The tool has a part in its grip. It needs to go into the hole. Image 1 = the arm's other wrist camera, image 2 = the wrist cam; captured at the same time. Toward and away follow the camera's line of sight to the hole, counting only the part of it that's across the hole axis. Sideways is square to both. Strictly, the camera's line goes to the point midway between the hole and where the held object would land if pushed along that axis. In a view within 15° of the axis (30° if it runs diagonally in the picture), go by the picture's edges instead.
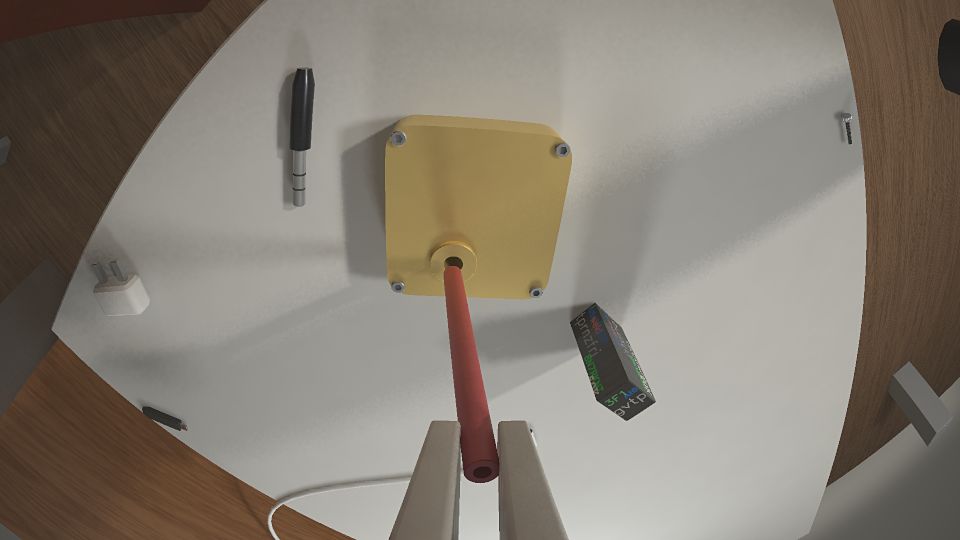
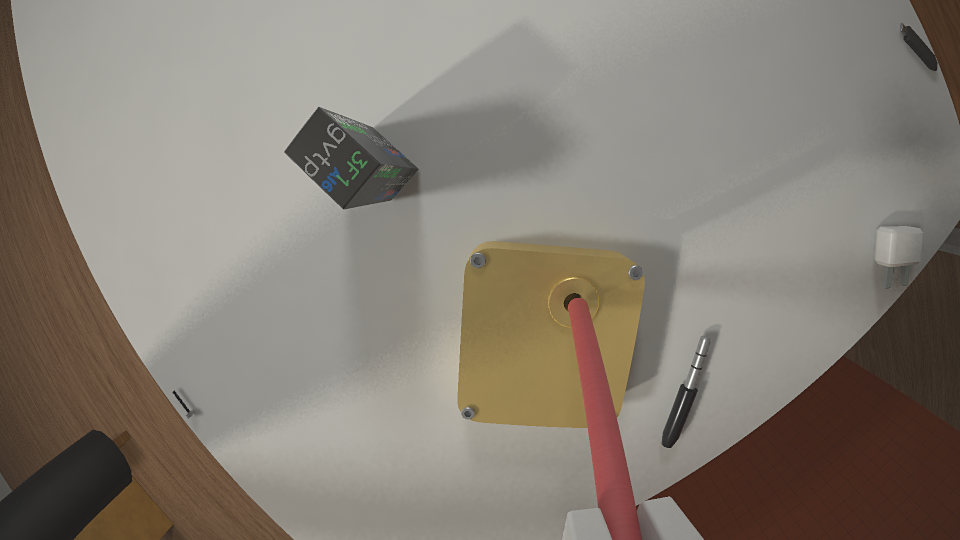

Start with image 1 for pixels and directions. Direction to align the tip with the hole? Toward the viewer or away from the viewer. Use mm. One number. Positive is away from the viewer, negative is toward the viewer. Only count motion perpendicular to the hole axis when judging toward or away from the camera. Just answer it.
-0.6
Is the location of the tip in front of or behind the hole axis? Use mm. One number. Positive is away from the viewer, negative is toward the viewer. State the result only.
+0.6
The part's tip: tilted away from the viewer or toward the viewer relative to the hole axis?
away
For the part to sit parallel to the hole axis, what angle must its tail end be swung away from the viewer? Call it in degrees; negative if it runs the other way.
+11
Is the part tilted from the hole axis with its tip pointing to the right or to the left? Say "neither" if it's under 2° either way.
left
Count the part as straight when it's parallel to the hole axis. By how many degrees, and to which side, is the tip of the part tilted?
3° to the left
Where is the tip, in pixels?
(452, 274)
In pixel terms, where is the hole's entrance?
(453, 264)
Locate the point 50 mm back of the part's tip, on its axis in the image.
(460, 330)
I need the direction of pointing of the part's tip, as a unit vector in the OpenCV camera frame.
[-0.11, -0.38, 0.92]
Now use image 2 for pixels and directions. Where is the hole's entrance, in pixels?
(574, 303)
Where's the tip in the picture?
(578, 306)
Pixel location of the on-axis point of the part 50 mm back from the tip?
(594, 381)
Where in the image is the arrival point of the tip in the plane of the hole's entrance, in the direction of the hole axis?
(575, 301)
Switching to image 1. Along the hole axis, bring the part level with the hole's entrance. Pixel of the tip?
(452, 265)
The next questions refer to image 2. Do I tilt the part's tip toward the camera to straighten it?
No.
